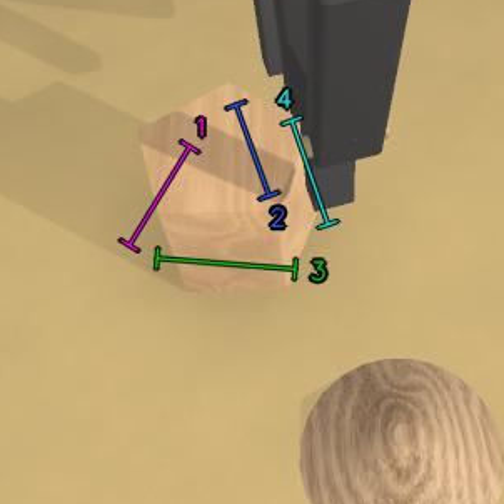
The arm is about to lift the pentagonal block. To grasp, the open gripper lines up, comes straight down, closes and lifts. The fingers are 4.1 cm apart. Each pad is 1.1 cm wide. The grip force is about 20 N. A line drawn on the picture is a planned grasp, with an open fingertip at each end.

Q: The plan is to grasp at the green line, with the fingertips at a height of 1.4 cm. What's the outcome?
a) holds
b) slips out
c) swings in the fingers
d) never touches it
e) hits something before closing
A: a
